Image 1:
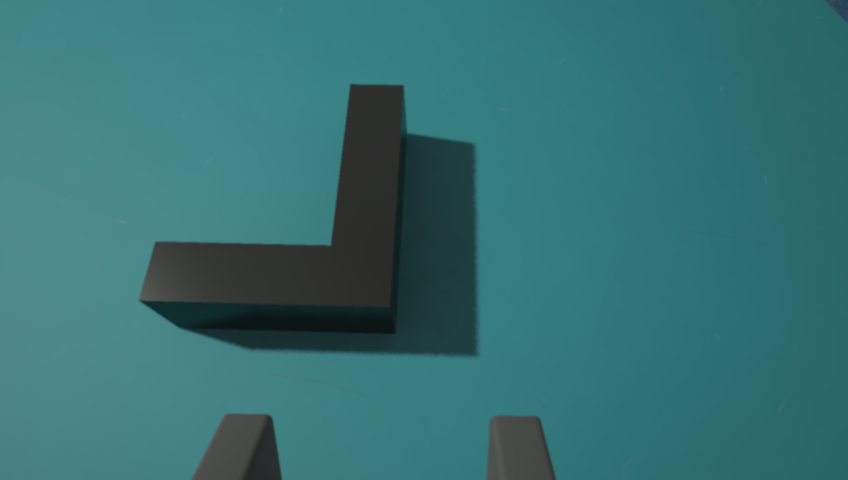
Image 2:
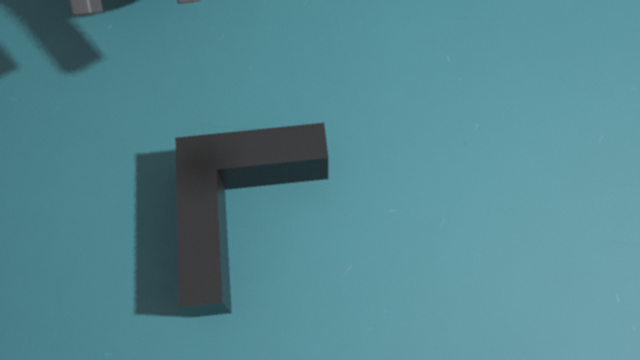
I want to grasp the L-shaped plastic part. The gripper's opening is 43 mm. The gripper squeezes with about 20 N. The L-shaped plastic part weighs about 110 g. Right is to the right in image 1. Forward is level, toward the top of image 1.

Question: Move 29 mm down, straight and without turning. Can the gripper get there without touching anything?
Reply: Yes.

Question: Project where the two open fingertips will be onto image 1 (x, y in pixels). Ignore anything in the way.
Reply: (309, 462) and (476, 464)

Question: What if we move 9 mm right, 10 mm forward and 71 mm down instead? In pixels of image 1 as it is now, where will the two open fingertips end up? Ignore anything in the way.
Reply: (364, 438) and (492, 439)

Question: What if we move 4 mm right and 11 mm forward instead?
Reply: (306, 399) and (505, 400)
